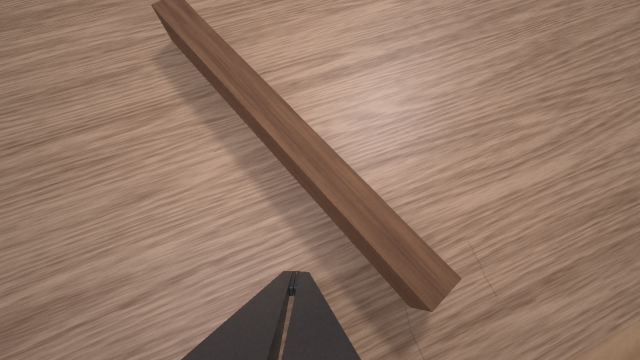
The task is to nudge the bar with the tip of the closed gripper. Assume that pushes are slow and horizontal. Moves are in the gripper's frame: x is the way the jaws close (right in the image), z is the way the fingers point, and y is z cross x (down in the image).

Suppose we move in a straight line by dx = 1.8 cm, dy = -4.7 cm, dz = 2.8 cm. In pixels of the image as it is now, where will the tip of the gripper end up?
(334, 175)

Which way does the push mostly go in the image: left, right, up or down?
up

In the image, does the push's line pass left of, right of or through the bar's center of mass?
Right of it

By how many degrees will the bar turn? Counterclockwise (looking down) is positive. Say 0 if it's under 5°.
9

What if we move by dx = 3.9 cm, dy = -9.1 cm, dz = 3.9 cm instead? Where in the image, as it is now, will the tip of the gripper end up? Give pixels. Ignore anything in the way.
(371, 100)

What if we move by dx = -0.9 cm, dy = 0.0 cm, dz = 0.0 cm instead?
(279, 273)

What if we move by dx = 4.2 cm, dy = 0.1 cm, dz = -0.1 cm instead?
(382, 280)
